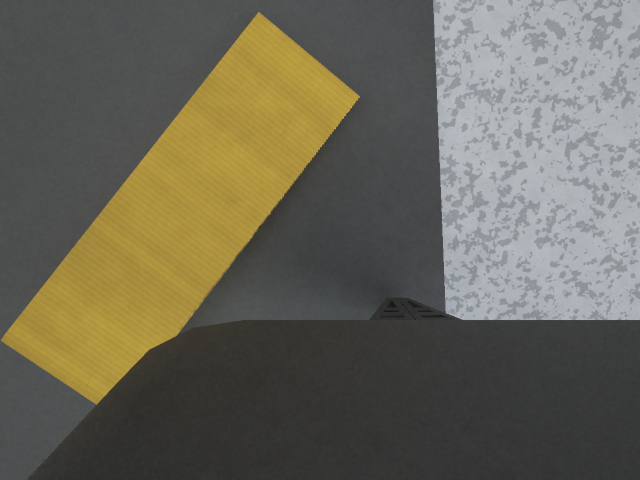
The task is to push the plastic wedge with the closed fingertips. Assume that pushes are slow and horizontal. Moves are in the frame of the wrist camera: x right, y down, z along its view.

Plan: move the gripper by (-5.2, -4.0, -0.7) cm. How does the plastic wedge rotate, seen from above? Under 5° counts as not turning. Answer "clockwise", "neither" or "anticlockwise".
anticlockwise
